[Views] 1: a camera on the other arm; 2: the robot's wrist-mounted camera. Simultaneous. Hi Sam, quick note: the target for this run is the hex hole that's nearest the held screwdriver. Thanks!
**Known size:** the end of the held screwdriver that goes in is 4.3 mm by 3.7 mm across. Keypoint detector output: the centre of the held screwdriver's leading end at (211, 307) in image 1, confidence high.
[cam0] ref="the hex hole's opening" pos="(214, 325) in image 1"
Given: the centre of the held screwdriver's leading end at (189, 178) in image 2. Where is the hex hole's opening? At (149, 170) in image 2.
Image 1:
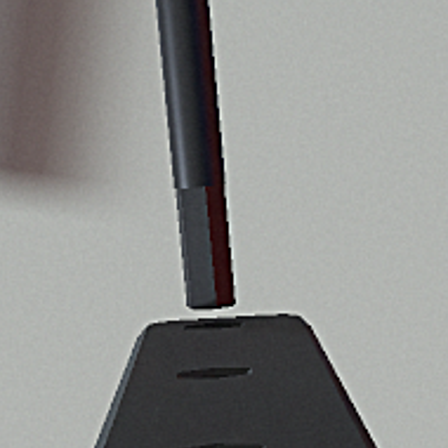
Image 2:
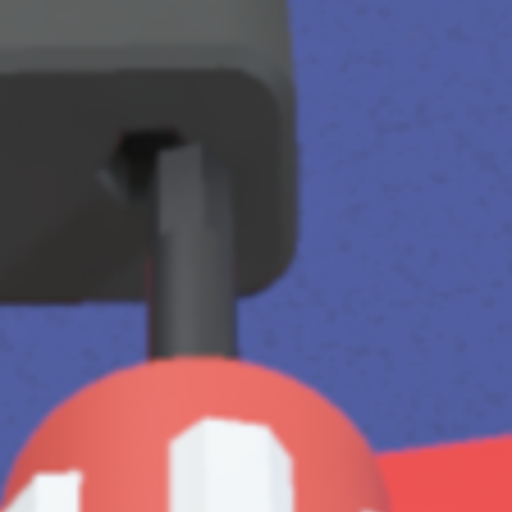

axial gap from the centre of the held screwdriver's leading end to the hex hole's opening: 1.3 mm
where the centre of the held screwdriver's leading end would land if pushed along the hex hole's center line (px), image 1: (212, 323)
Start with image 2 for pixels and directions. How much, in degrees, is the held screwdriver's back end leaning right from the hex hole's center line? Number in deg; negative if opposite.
0
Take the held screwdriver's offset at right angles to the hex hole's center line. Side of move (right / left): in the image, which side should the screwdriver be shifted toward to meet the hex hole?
Left
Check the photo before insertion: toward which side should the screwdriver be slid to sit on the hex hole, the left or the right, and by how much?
The left, 2.0 mm
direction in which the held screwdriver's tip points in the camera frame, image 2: [-0.03, -0.57, 0.82]
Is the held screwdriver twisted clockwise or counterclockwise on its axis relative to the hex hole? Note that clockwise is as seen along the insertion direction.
counterclockwise
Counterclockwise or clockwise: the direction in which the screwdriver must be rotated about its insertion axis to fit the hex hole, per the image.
clockwise
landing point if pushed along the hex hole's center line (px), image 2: (188, 167)
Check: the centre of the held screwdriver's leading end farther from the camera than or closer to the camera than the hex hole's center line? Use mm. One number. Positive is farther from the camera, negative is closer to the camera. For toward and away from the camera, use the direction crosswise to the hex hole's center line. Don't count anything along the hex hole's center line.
-0.2
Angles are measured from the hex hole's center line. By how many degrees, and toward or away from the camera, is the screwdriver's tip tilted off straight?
2 degrees, away from the camera.
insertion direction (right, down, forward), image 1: [0.06, 0.98, 0.17]
